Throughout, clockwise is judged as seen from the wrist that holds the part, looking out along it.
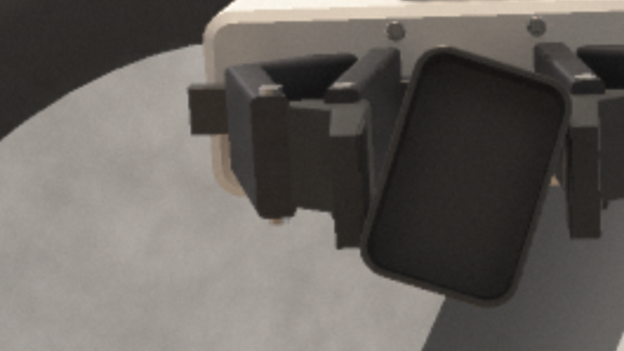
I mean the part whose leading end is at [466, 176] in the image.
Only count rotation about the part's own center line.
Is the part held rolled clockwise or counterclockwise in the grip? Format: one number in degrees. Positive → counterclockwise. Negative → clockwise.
+20
